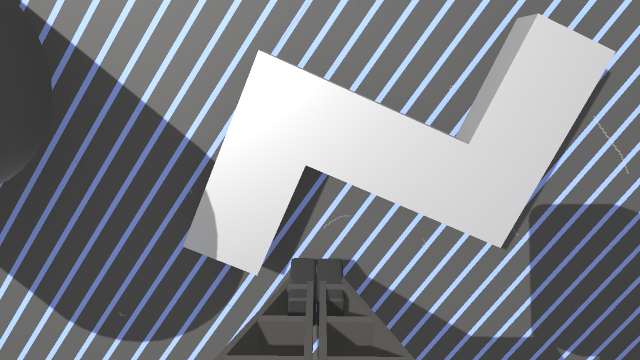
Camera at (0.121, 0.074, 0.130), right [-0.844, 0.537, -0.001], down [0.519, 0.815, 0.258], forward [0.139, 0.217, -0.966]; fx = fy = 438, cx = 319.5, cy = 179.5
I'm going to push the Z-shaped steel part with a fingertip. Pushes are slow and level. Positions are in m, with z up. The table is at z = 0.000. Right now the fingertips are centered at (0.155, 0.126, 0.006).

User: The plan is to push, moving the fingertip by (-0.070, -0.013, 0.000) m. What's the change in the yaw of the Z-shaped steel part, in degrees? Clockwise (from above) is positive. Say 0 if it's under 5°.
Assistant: -28
